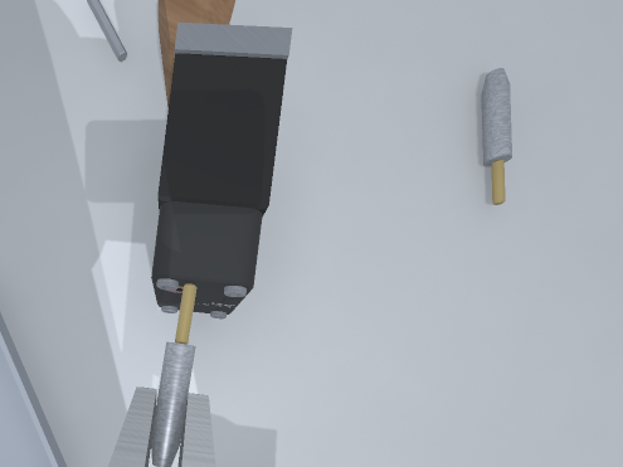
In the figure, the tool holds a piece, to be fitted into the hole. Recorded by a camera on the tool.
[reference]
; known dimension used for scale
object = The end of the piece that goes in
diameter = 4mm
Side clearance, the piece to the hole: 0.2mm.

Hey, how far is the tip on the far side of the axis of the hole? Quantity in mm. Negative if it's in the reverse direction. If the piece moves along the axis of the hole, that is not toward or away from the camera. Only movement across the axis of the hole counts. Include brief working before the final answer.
Tip at (190, 284), hole at (179, 289)
Gap along the axis ≈ 1.9 mm
Pushed straight in, it lands at (191, 278)
Its miss has a component of 12.4 px toward the camera
Scale that way ≈ 0.76 px/mm
Offset = 12.4 / 0.76 = 16.3 mm
So: -16.3

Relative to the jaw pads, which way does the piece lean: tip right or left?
Right

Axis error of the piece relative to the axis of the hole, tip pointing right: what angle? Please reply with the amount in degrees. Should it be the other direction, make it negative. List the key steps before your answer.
Tip at (190, 284)
50 mm back along its center line: (164, 448)
If it were straight, that would be at (170, 450)
The difference has a component of 5.9 px left
At about 3.32 px/mm, that's 5.9 / 3.32 = 1.8 mm
Its rear end leans asin(1.8 / 50) = 2° that way, so its tip points right
So: 2

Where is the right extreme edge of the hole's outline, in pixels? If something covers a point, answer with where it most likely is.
(185, 290)

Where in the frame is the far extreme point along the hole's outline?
(178, 291)

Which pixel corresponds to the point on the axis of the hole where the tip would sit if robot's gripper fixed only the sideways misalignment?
(178, 295)
